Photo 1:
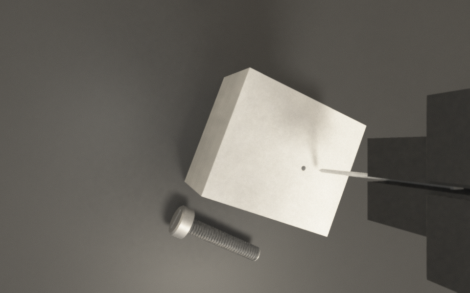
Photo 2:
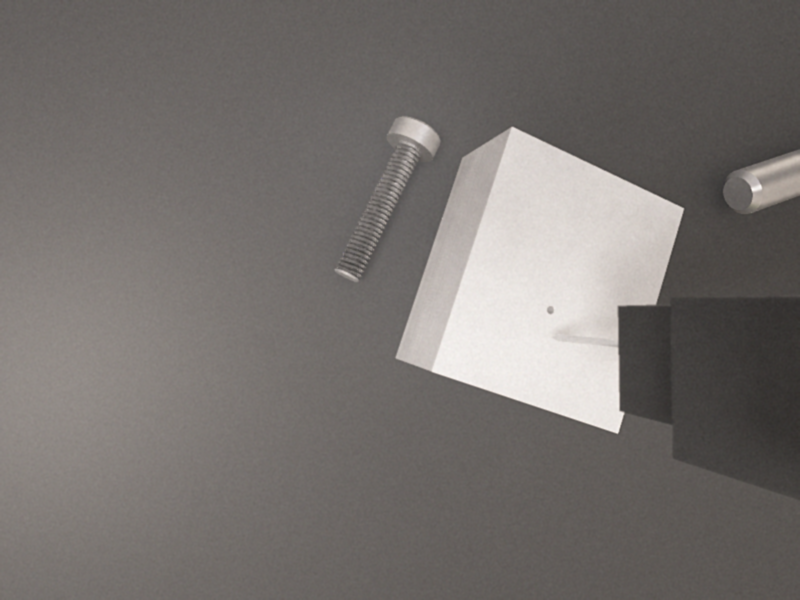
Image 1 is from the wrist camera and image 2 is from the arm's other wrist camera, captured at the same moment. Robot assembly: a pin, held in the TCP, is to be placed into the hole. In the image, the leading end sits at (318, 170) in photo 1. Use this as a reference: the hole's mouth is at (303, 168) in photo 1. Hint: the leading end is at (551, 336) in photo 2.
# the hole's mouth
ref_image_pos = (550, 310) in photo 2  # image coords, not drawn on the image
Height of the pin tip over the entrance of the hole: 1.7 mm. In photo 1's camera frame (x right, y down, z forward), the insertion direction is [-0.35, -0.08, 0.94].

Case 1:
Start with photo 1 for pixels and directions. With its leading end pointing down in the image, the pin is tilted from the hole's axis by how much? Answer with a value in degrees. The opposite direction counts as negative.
4.3

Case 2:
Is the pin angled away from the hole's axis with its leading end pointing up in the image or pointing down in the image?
Down

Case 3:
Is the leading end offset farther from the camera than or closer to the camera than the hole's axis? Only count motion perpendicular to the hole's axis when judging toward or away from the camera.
Farther
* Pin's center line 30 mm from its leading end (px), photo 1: (365, 175)
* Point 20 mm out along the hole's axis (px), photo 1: (330, 174)
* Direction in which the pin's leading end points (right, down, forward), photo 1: [-0.35, 0.00, 0.94]
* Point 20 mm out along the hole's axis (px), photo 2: (595, 311)
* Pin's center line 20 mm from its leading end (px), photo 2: (602, 342)
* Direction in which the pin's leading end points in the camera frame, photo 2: [-0.35, 0.00, 0.94]
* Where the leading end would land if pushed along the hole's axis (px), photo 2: (548, 336)
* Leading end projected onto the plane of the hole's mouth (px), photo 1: (316, 169)
